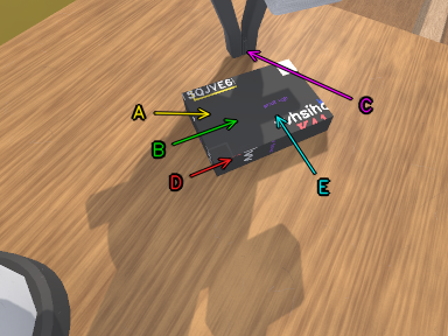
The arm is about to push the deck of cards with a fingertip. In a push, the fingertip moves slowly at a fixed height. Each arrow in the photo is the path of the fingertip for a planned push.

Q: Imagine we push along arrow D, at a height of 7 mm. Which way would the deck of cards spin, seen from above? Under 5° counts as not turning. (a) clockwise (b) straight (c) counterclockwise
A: c
